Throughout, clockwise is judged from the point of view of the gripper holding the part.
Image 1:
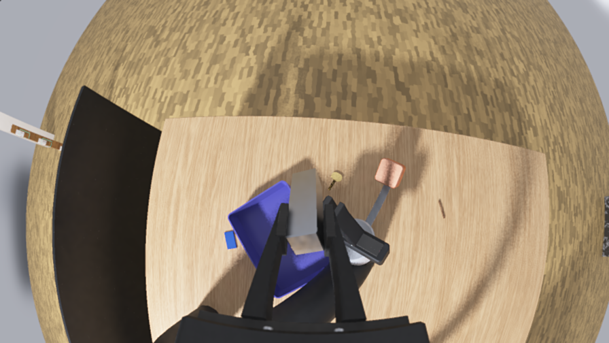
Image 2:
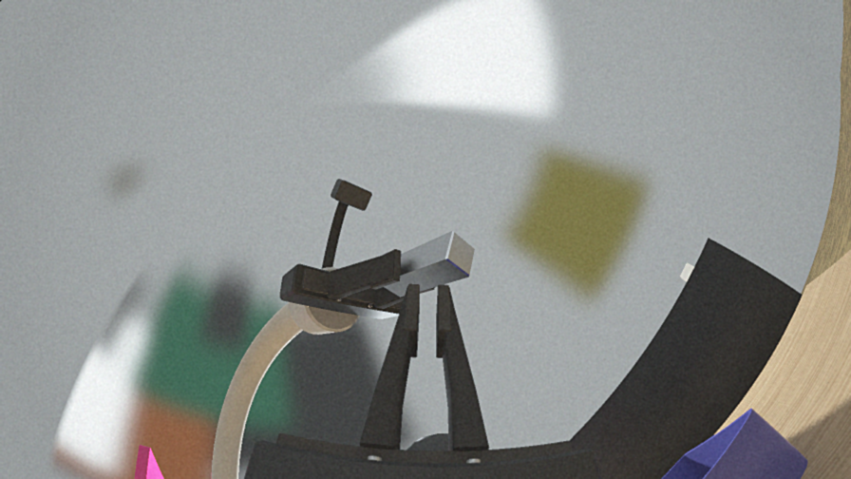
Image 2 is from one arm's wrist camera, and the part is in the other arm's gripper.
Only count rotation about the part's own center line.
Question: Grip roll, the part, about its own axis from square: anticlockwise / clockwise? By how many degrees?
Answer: anticlockwise, 18.0°

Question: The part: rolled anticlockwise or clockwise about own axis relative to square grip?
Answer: anticlockwise

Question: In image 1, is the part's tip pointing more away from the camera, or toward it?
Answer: away
